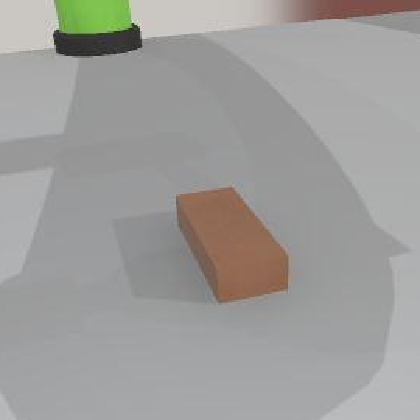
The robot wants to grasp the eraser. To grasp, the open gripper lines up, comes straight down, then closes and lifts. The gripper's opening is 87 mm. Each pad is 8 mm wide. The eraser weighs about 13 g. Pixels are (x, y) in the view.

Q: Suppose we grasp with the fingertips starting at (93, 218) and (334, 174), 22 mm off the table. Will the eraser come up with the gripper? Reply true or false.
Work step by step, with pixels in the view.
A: Way in: clear.
Between the pads: nothing. They close 10 mm short of it.
Answer: false
